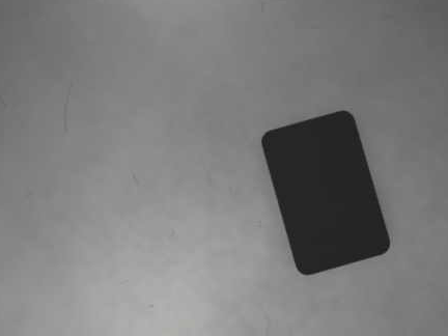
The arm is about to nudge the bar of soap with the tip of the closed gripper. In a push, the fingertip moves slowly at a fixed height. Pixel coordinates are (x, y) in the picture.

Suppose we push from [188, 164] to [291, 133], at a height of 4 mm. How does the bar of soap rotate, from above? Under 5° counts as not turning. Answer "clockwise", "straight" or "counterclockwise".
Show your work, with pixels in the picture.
In the picture, it goes mostly right.
The center of mass is at [323, 193].
The push's line passes above the center of mass.
Pushing right, above the center of mass, turns it clockwise.
Answer: clockwise
